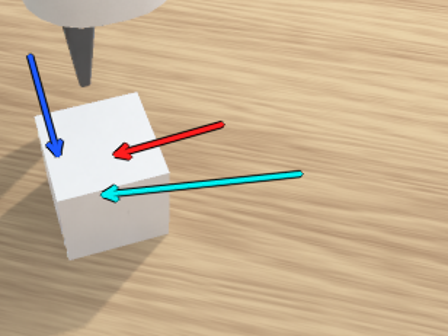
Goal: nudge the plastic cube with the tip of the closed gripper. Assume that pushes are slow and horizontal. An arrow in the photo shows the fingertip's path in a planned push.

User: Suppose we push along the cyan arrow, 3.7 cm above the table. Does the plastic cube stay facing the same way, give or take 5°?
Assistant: No
